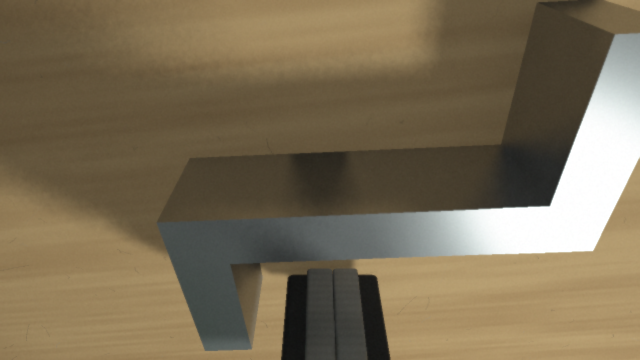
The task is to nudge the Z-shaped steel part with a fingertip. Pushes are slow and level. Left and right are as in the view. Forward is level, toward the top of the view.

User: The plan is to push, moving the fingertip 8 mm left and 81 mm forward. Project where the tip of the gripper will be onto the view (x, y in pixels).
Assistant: (305, 54)

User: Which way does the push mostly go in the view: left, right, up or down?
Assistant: up

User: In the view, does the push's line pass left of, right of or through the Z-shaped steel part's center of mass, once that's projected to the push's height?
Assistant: Left of it

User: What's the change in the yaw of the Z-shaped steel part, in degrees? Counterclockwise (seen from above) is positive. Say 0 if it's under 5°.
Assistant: -31

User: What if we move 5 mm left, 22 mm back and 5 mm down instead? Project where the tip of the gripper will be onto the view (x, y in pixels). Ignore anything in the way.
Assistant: (318, 310)
